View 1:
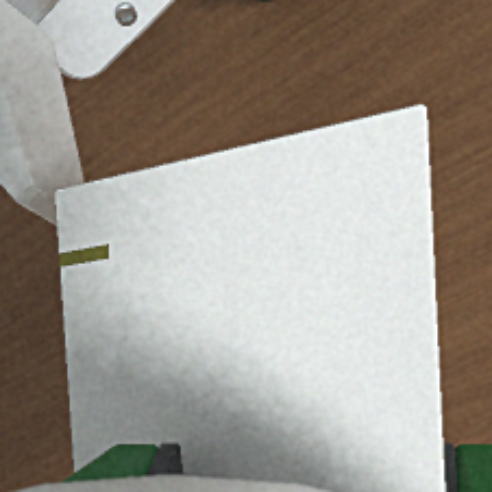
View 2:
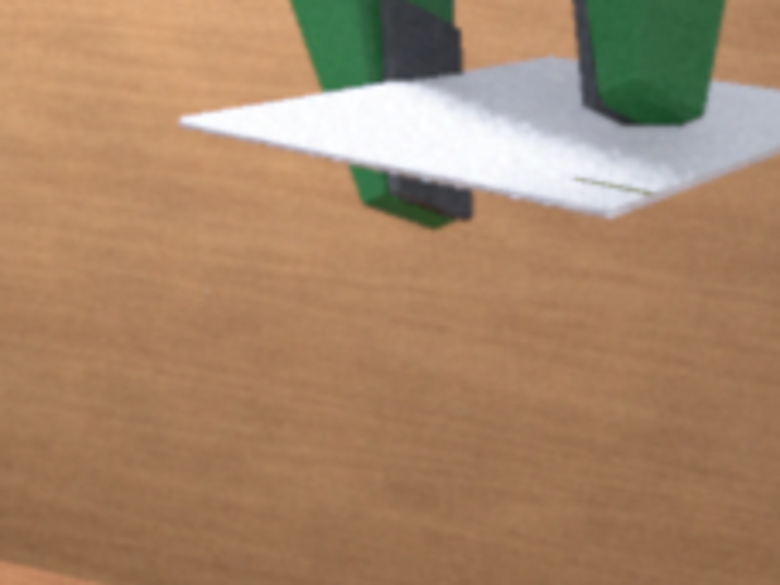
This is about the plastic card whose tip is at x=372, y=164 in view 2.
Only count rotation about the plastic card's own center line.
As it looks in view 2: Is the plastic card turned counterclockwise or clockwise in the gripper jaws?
Clockwise
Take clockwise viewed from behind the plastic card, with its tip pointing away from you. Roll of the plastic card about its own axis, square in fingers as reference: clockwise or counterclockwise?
Counterclockwise
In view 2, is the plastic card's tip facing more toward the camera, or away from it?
Toward
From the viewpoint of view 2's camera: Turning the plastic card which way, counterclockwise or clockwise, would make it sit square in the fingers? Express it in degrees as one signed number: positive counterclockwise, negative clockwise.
29.8
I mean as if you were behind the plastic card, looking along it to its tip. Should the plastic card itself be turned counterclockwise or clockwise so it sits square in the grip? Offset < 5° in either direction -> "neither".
Clockwise
